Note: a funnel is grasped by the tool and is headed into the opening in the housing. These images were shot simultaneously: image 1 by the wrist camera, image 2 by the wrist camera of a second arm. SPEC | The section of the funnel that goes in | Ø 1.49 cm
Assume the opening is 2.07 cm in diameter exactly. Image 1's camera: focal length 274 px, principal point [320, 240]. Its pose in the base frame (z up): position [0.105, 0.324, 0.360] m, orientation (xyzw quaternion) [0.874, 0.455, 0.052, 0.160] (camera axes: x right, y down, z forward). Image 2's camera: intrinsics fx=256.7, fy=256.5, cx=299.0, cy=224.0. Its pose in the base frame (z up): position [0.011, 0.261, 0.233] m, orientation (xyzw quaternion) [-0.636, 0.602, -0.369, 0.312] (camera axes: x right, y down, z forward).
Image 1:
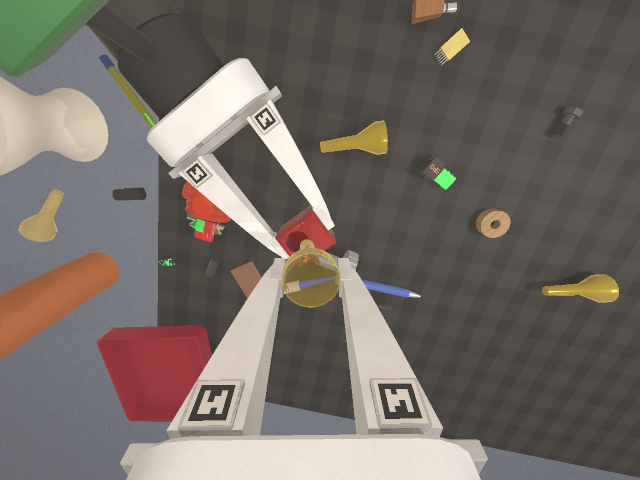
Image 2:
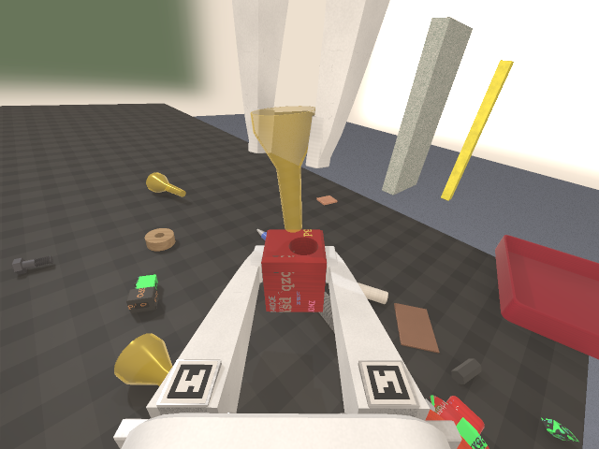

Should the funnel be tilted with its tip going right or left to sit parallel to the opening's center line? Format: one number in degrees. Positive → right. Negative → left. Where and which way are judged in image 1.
4
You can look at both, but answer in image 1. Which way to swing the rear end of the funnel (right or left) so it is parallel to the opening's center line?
Left
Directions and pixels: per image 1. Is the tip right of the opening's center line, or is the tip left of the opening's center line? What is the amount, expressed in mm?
Right, 9 mm
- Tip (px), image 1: [306, 245]
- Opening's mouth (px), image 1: [297, 242]
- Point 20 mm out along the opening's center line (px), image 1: [295, 248]
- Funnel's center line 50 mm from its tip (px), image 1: [309, 266]
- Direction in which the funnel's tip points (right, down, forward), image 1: [-0.08, -0.26, 0.96]
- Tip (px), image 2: [293, 227]
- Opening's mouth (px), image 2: [303, 245]
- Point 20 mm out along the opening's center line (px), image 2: [304, 221]
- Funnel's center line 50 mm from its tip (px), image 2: [287, 155]
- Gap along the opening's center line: 11 mm
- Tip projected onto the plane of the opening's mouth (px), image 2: [293, 241]
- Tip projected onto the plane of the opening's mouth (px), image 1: [307, 242]
